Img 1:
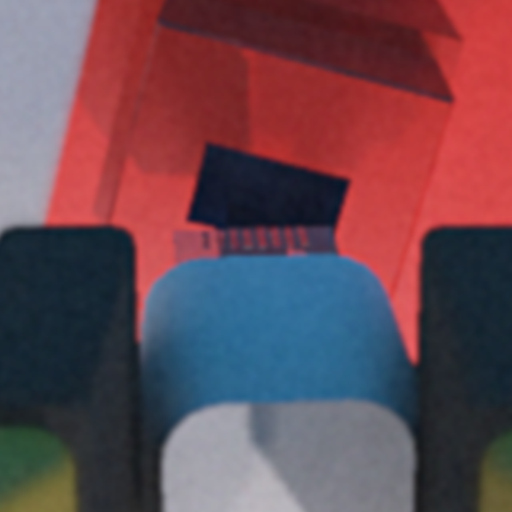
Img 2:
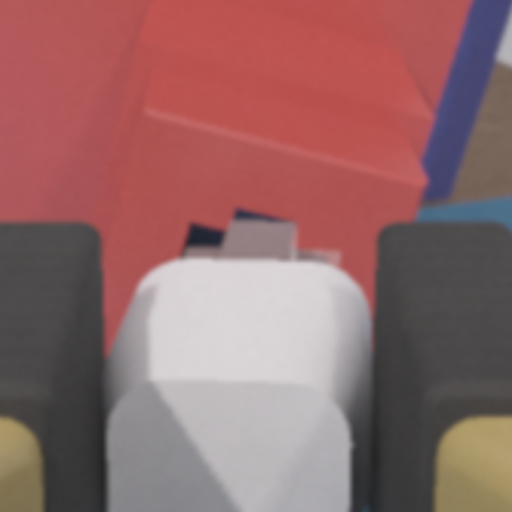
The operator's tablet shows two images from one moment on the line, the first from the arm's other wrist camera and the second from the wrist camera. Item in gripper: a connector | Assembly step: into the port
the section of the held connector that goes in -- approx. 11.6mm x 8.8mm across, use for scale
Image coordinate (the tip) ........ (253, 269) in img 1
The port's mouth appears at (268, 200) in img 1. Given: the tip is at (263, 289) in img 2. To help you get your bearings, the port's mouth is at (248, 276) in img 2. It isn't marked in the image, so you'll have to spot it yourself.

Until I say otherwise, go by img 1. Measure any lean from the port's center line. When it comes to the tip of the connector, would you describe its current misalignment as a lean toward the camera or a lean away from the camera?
Toward

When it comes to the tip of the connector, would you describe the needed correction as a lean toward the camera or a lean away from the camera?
Away

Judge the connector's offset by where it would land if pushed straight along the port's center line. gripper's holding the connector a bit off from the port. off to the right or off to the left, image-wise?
to the left

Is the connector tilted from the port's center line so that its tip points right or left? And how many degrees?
left, 4°

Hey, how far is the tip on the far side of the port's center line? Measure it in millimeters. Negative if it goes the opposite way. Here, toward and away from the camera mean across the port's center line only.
2.5

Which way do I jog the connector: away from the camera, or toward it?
toward

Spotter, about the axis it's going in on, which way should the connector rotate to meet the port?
Clockwise

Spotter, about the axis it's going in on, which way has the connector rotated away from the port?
Counterclockwise
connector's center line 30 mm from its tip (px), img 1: (284, 472)
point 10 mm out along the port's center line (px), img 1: (267, 241)
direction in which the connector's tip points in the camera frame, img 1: [-0.07, -0.36, 0.93]
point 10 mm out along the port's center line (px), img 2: (249, 321)
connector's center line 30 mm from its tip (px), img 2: (232, 456)
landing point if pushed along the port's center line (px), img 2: (261, 249)
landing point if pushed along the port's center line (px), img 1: (254, 229)
